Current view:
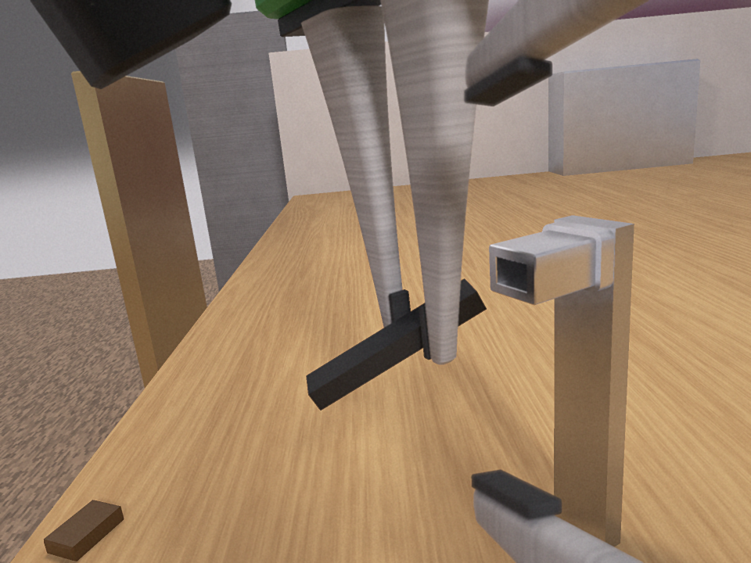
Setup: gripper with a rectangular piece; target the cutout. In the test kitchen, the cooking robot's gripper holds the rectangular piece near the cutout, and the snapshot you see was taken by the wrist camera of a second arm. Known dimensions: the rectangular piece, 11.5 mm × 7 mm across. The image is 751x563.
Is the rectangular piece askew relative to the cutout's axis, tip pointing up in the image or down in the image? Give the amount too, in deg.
15 degrees up
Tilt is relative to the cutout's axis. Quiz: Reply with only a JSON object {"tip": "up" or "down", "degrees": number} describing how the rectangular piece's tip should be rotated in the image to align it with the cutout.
{"tip": "down", "degrees": 15}
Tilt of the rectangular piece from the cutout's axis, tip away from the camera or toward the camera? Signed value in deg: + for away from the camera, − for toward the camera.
-30
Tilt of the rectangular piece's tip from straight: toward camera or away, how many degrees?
Toward, 30°
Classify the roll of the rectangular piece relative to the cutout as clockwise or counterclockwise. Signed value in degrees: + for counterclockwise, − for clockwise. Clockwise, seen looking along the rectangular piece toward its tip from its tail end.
1
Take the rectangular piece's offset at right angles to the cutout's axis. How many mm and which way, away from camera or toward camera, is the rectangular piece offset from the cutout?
5.8 mm away from the camera.
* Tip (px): (475, 293)
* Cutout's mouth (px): (510, 274)
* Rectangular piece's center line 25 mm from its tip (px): (406, 335)
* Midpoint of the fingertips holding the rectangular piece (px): (418, 347)
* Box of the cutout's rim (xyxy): [496, 257, 526, 292]
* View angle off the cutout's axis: 49 degrees
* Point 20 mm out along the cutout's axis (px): (459, 288)
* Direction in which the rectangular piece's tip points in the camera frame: [0.85, -0.53, -0.03]
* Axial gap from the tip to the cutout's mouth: 10.6 mm
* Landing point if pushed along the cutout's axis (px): (501, 285)
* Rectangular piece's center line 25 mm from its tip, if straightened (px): (407, 313)
